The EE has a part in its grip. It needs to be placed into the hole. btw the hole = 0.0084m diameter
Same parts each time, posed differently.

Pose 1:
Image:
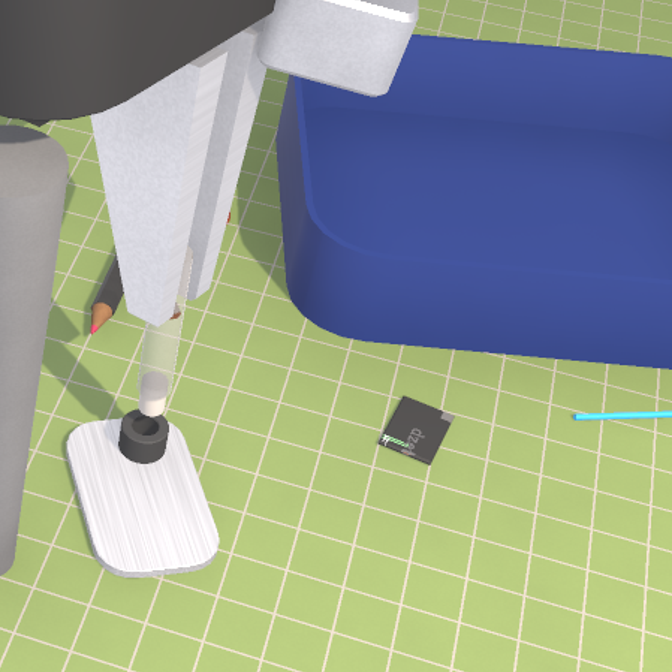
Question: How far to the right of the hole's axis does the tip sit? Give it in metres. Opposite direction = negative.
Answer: 0.001
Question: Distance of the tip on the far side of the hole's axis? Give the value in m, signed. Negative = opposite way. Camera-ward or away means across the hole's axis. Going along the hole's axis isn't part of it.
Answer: 0.001
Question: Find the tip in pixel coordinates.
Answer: x=151, y=407

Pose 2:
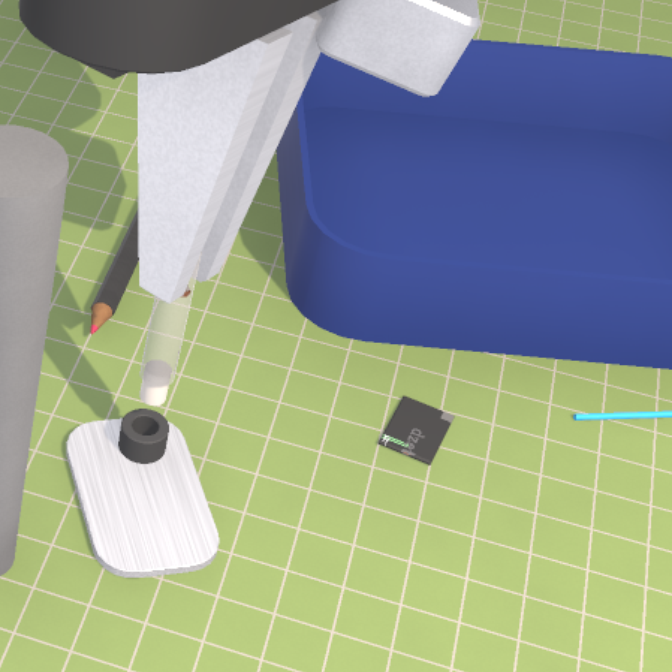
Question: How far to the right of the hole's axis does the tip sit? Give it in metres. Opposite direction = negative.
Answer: 0.001
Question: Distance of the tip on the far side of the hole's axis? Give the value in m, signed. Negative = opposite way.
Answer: 0.001
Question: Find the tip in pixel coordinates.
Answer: x=152, y=397

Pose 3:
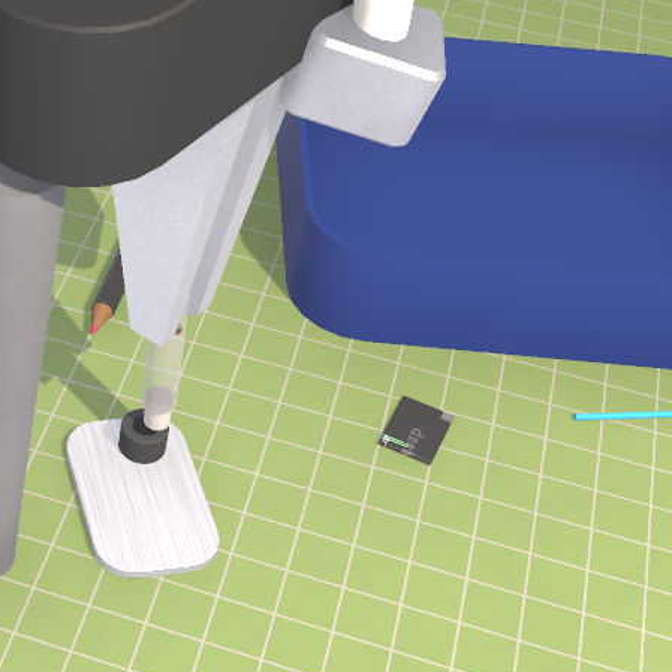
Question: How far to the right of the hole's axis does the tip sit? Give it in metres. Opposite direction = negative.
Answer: 0.003
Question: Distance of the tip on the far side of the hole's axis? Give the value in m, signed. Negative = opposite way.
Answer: 0.001
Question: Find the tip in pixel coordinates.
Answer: x=156, y=421

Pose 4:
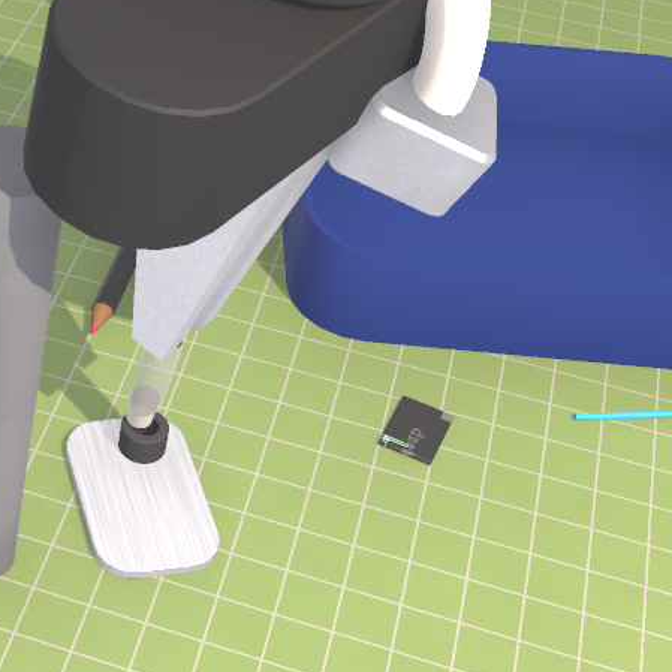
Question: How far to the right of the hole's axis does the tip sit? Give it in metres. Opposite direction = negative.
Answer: -0.002
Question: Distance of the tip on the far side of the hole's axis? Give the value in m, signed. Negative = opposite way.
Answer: 0.002
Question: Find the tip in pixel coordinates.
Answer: x=138, y=418

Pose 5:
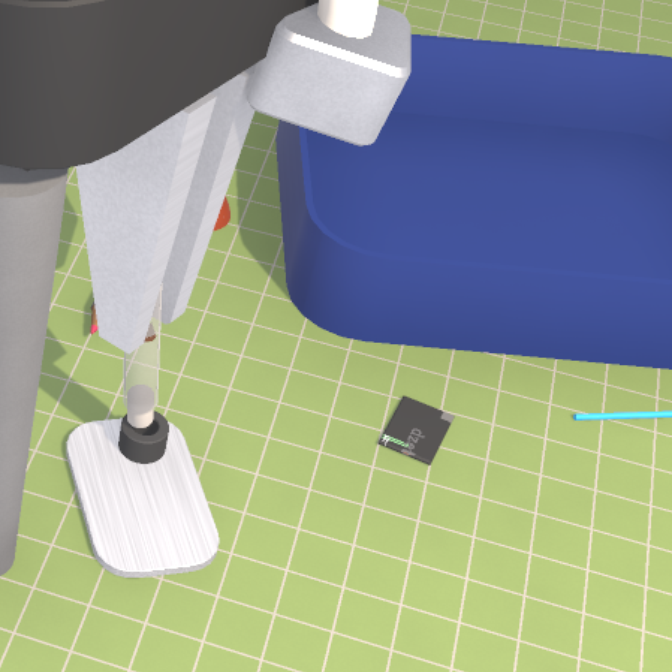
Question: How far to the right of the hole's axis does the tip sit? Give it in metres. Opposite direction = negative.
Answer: -0.002
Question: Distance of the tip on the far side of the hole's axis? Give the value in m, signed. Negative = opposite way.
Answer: 0.000
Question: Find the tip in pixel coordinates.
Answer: x=140, y=418

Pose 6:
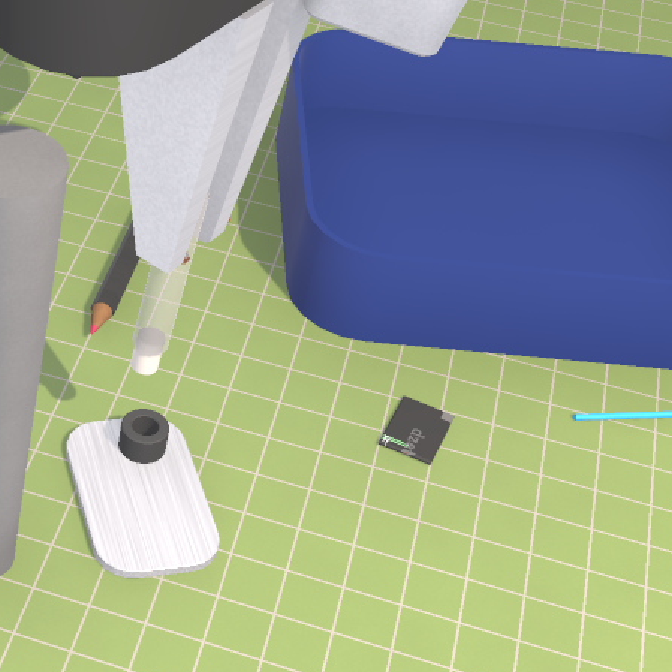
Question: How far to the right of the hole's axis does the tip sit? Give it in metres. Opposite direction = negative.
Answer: -0.003
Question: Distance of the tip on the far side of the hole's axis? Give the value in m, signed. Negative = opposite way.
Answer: -0.005
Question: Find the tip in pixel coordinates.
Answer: x=143, y=366

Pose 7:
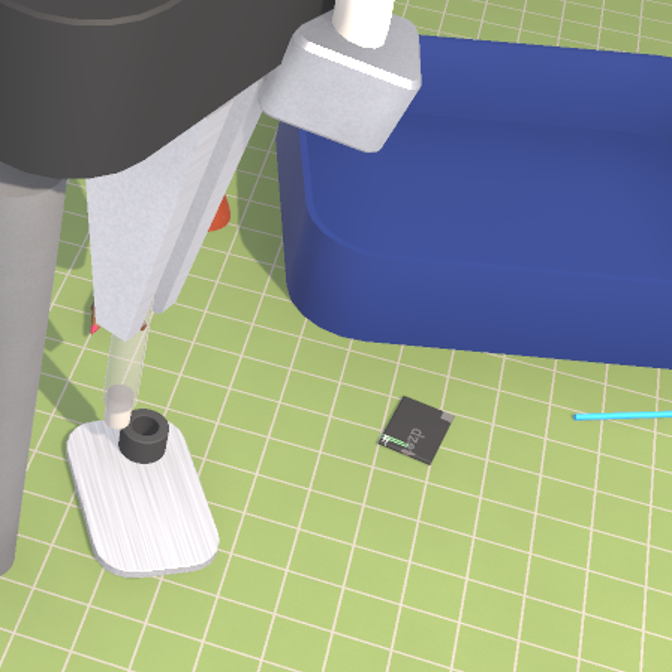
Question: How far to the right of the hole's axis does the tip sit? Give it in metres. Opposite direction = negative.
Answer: -0.009
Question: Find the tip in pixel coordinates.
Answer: x=116, y=420

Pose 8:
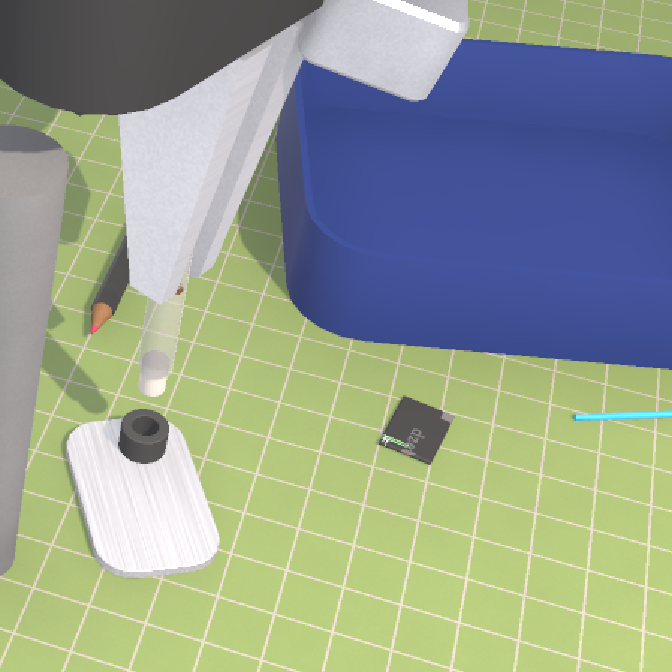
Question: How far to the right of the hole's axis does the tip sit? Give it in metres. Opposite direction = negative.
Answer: 0.000
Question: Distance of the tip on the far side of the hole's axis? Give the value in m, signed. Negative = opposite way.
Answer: 0.000
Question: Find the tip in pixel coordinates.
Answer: x=151, y=387
